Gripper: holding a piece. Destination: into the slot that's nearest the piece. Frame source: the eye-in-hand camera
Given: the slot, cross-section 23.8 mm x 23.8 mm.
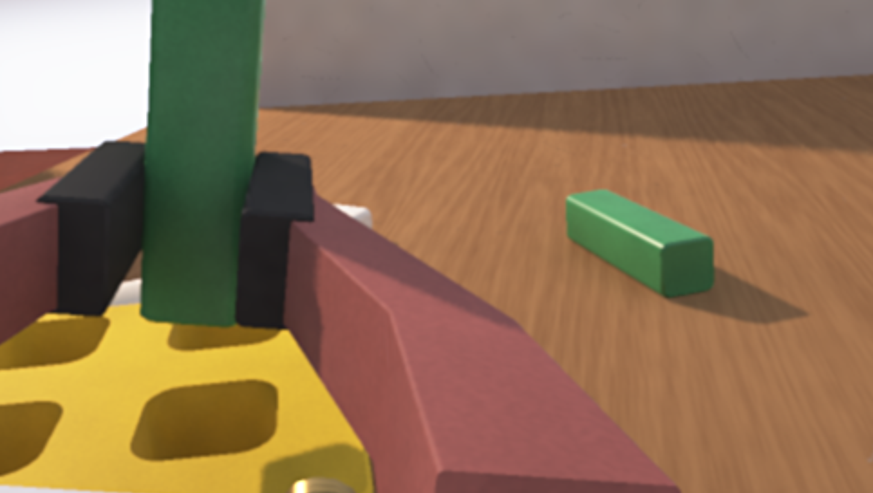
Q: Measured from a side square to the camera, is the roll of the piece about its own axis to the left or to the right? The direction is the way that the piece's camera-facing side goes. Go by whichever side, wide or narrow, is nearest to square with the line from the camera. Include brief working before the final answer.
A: Across its tip, its midline runs from [149, 303] to [239, 309]
Square to the camera, that would run from [149, 305] to [239, 307]
So it's rolled about 6° to the left
=> left
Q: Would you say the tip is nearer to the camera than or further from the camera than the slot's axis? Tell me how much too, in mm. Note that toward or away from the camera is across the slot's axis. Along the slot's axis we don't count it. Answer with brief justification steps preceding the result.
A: Tip at [194, 306], slot at [207, 417]
Gap along the axis ≈ 18.1 mm
Pushed straight in, it lands at [209, 404]
Its miss has a component of 12.5 px further from the camera
Scale that way ≈ 2.9 px/mm
Offset = 12.5 / 2.9 = 4.3 mm
=> further, 4.3 mm
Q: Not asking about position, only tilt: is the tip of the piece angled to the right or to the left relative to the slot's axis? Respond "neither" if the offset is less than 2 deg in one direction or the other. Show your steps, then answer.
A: Tip at [194, 306]
30 mm back along its center line: [203, 131]
If it were straight, that would be at [169, 132]
The difference has a component of 34.3 px to the right
At about 6.28 px/mm, that's 34.3 / 6.28 = 5.5 mm
Its top leans asin(5.5 / 30) = 11° that way, so its tip points to the left
=> left
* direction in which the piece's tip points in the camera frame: [-0.07, 0.97, 0.21]
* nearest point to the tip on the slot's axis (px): [192, 317]
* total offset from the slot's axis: 4.3 mm
